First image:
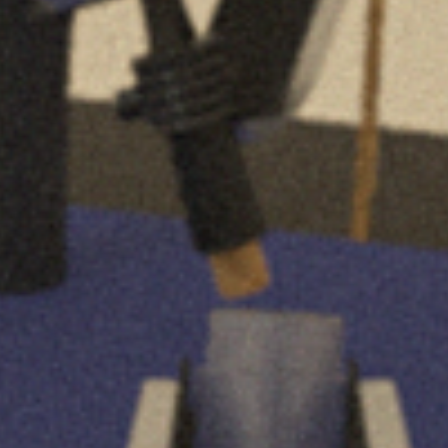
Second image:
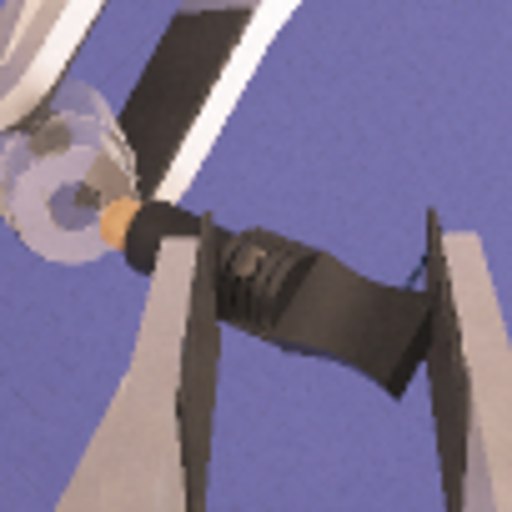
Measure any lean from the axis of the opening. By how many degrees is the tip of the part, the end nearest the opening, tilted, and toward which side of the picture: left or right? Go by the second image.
30° to the left
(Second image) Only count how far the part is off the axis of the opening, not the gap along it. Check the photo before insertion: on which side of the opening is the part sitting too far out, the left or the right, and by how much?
The right, 4.7 mm
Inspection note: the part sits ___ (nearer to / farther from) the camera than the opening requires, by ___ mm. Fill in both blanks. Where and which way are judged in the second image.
Farther from, 2.8 mm
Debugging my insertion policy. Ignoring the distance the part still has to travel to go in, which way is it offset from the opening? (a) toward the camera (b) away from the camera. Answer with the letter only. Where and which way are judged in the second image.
b
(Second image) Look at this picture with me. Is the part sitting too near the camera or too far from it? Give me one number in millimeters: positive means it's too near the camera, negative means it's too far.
-2.8 mm
